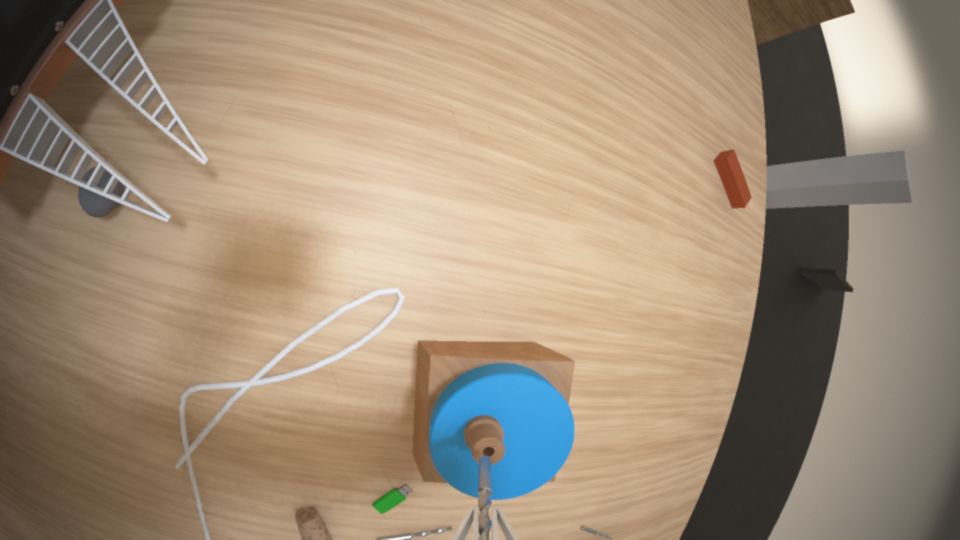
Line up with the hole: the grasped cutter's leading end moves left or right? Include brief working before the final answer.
Leading end at (484, 460), hole at (488, 452)
Gap along the axis ≈ 8.9 mm
Pushed straight in, it lands at (482, 449)
Its miss has a component of 5.7 px left
Scale that way ≈ 2.3 px/mm
Offset = 5.7 / 2.3 = 2.5 mm
Answer: right
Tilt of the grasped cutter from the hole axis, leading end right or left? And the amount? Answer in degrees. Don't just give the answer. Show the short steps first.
Leading end at (484, 460)
30 mm back along its center line: (485, 501)
If it were straight, that would be at (496, 502)
The difference has a component of 10.2 px left
At about 2.94 px/mm, that's 10.2 / 2.94 = 3.5 mm
Its rear end leans asin(3.5 / 30) = 7° that way, so its leading end points right
Answer: right, 7°
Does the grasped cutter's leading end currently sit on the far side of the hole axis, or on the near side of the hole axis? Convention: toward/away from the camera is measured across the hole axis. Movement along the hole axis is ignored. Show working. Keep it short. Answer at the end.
Leading end at (484, 460), hole at (488, 452)
Gap along the axis ≈ 8.9 mm
Pushed straight in, it lands at (482, 449)
Its miss has a component of 3.6 px to the near side
Scale that way ≈ 1.91 px/mm
Offset = 3.6 / 1.91 = 1.9 mm
Answer: near side
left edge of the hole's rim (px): (482, 453)
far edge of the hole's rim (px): (489, 456)
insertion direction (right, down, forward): [-0.12, -0.03, 0.99]
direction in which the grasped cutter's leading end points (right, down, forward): [0.01, 0.00, 1.00]
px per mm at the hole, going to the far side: 1.9
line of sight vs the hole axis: 31°
